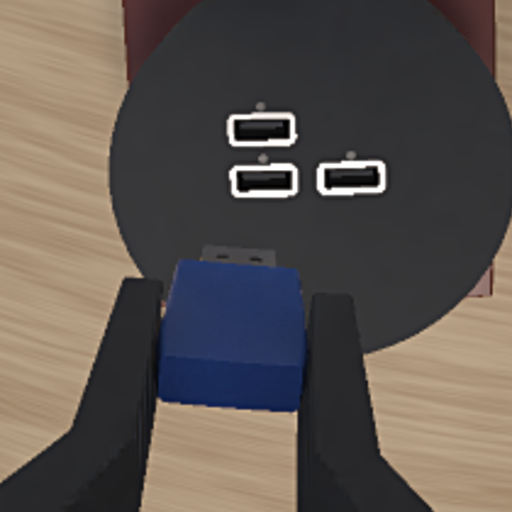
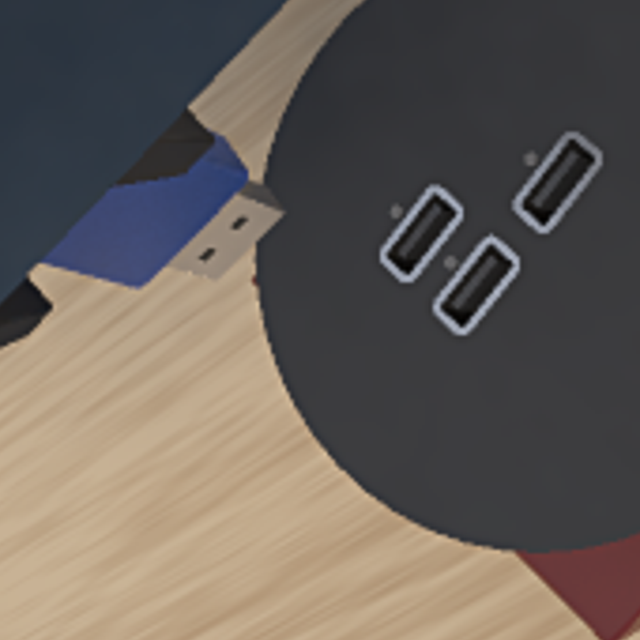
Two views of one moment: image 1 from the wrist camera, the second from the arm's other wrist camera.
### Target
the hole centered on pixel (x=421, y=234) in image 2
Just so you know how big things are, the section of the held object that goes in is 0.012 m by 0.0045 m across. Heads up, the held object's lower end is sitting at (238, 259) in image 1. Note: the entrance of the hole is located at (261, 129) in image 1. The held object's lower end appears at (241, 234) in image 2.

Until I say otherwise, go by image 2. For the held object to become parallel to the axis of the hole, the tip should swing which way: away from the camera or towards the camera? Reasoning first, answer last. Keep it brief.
If it were straight, the held object would be seen about 32° from end-on
It's seen about 35° from end-on
Its back end leans 35 - 32 = 3° away from the camera, so its tip points towards the camera
So: Away
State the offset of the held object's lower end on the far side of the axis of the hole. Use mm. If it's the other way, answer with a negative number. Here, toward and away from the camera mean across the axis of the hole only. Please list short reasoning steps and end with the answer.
Image 2: tip at (241, 234), hole at (421, 234)
Image 1: tip at (238, 259), hole at (261, 129)
Let g be the gap along the axis, d the offset away from image 2's camera, and s the offset downward in image 2
s ≈ 3.8 mm
In image 2 it looks 20.5 mm out along the axis: 0.43 g + 0.9 d - 0.02 s = 20.5
In image 1 it looks 22.4 mm out along the axis: 0.29 g - 0.68 d + 0.68 s = 22.4
Solving: g = 57.5 mm, d = -4.6 mm
So: -4.6
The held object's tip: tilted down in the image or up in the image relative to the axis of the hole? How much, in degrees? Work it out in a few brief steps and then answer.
Tip at (241, 234)
20 mm back along its center line: (137, 198)
If it were straight, that would be at (140, 218)
The difference has a component of 19.6 px up in the image
At about 9.49 px/mm, that's 19.6 / 9.49 = 2.1 mm
Its back end leans asin(2.1 / 20) = 6° that way, so its tip points down in the image
So: 6° down
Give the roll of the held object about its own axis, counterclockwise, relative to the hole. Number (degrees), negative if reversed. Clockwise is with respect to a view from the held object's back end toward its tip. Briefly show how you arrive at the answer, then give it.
Across its tip, its midline runs from (206, 268) to (276, 198)
Matched to the hole, that would run from (210, 272) to (273, 194)
So it's rolled about 7° clockwise
So: -7
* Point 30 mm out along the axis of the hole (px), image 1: (252, 172)
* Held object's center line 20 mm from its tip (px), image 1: (235, 302)
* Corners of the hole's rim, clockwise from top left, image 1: (232, 119), (289, 117), (290, 140), (233, 141)
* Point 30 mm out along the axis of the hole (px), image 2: (327, 217)
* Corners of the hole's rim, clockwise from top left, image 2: (434, 190), (458, 212), (407, 277), (384, 255)
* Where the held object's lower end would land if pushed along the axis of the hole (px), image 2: (445, 263)
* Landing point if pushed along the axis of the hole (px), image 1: (259, 155)
